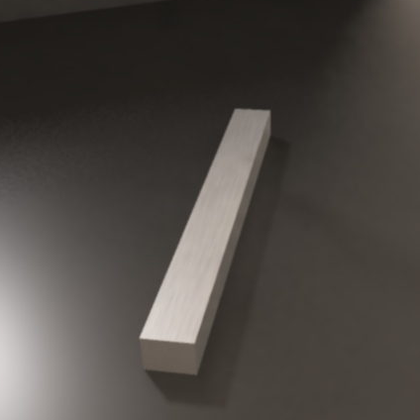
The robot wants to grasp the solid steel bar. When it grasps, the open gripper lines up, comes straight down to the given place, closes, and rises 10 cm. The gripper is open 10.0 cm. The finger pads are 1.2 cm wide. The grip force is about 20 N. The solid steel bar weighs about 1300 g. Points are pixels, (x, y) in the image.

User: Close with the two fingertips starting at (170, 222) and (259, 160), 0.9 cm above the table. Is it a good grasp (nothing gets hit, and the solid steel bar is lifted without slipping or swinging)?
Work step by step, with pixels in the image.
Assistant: Way in: a finger hits the solid steel bar at (254, 142).
Answer: No
